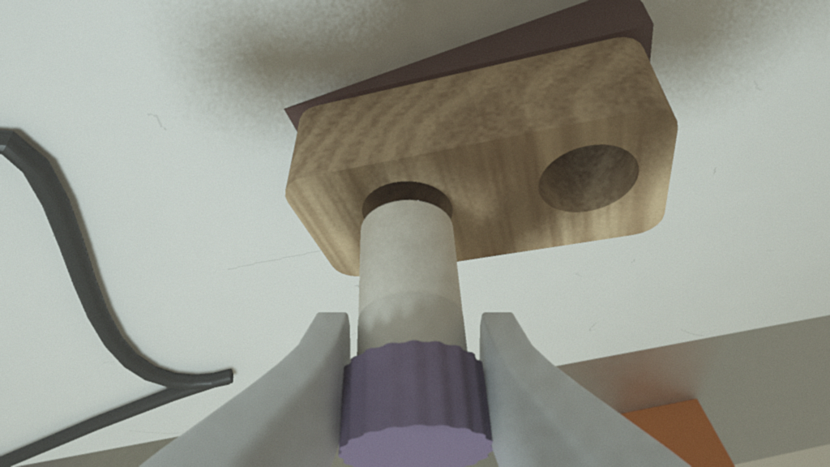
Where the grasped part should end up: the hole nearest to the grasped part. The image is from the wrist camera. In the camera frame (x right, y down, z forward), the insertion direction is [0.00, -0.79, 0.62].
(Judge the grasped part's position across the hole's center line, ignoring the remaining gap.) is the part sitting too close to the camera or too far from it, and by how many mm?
too close to the camera, 2.2 mm
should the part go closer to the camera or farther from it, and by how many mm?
farther from the camera, 2.2 mm
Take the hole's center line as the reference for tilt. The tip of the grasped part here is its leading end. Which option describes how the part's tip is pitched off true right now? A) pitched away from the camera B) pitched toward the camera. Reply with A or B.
A
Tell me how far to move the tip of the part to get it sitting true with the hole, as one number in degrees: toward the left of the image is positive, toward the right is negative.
-2°
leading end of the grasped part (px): [406, 228]
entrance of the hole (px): [407, 212]
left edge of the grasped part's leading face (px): [365, 229]
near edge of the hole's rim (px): [407, 181]
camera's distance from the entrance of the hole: 12.1 cm
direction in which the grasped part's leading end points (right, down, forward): [-0.04, -0.77, 0.64]
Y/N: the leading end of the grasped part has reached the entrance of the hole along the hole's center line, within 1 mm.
no
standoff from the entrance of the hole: 6.4 mm
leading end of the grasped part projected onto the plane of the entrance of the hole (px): [407, 206]
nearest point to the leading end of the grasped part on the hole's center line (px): [407, 234]
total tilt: 3°
